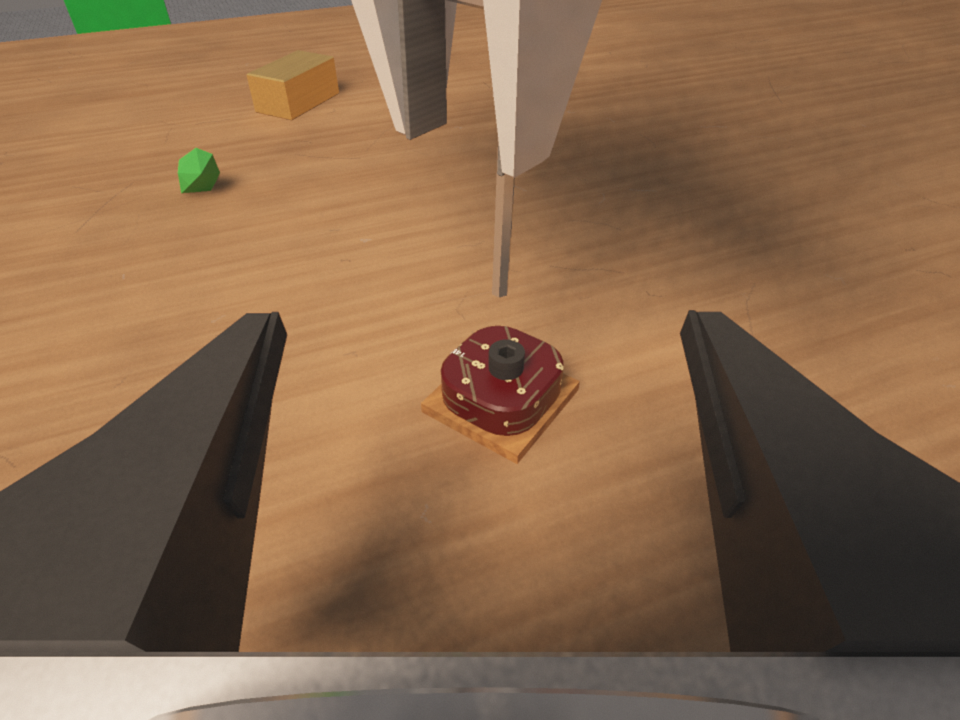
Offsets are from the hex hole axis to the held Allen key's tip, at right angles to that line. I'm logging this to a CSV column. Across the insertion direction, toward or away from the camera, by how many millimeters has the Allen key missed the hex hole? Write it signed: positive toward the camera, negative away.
2.9
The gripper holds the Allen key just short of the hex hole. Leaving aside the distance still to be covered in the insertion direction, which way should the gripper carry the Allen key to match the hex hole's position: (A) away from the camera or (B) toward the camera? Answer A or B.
A
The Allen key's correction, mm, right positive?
1.9 mm
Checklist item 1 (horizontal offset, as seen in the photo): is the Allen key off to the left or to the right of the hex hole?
Left
